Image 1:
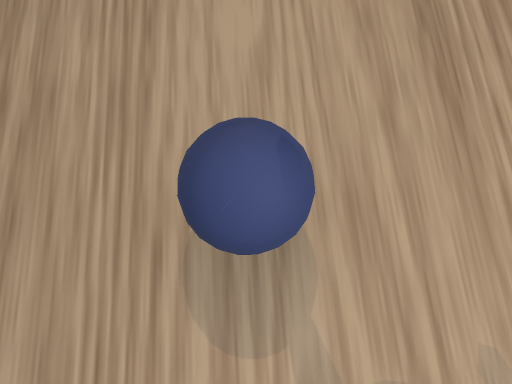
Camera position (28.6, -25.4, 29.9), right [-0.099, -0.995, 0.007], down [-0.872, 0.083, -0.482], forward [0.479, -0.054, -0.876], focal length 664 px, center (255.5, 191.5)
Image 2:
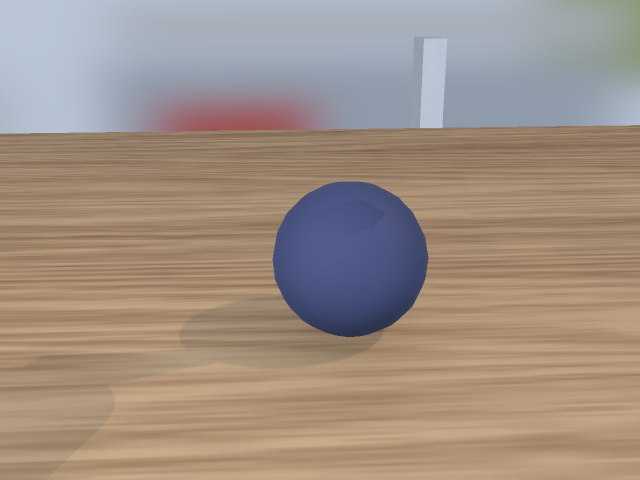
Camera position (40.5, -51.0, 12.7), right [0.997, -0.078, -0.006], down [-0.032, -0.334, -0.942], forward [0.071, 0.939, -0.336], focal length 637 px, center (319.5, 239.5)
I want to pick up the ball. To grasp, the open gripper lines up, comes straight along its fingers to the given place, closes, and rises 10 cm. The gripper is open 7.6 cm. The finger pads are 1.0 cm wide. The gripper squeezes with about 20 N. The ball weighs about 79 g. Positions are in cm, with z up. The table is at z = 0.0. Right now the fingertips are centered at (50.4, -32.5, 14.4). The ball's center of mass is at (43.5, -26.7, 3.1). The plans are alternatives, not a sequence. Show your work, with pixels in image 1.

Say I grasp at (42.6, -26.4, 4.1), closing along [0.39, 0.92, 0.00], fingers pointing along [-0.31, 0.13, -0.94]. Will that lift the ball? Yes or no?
Open fingertips: (162, 172) and (325, 217)
Their height above the table: 4.1 cm
Way in: clear.
The fingers overlap it by 2.5 cm from their tips.
Width at the pads: 6.0 cm
Once gripped, the pads press on it about 15° from head-on.
Weight: about 79 g
Center of mass: (246, 186)
The pads can hold that.
Answer: Yes

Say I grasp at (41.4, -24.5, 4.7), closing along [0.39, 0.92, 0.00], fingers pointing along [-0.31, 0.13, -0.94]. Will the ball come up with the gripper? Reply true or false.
Open fingertips: (117, 193) and (285, 241)
Their height above the table: 4.7 cm
Way in: clear.
The fingers overlap it by 1.2 cm from their tips.
They meet a corner or a slope.
That's too steep for friction to hold.
Answer: false
